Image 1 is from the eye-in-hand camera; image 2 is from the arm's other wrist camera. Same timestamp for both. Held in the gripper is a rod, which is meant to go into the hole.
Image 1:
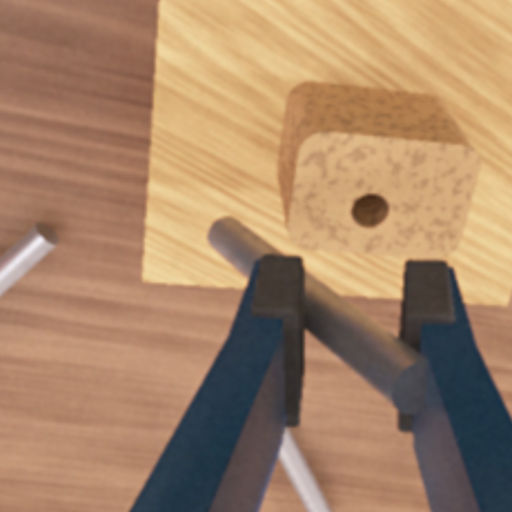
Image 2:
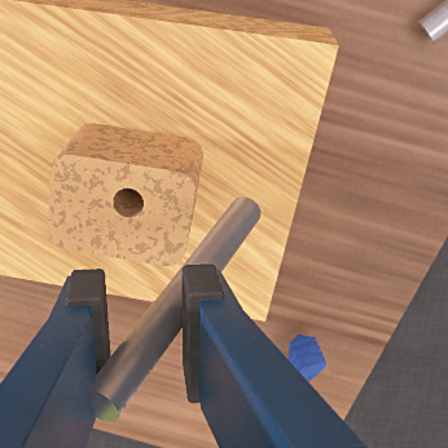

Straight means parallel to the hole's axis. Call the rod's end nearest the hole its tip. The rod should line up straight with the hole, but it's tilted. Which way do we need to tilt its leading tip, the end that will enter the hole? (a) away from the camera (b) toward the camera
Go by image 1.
b
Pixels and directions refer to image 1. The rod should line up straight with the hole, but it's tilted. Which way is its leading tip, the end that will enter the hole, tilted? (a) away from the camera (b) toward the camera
a
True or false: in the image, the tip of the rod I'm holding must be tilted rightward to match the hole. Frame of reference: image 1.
True
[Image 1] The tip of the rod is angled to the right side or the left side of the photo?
It is angled to the left side.
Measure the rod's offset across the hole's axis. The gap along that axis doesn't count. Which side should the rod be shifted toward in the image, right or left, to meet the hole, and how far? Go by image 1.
Right, 31.8 mm
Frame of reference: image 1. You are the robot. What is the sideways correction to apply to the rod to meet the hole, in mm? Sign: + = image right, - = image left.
+31.8 mm
